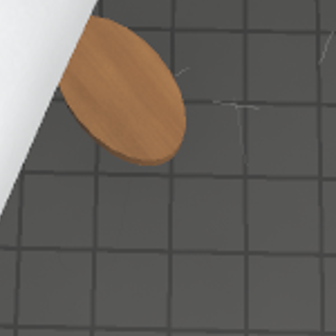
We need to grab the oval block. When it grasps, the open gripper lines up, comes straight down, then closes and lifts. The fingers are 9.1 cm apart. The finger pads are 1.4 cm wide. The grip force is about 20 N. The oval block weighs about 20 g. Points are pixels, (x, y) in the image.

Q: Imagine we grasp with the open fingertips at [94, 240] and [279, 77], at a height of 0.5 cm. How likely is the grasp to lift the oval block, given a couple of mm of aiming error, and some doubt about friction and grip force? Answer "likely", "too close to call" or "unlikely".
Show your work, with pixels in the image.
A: Way in: clear.
The fingers overlap it by 1.4 cm from their tips.
They only catch its edge, so the first finger pushes it aside.
Answer: unlikely
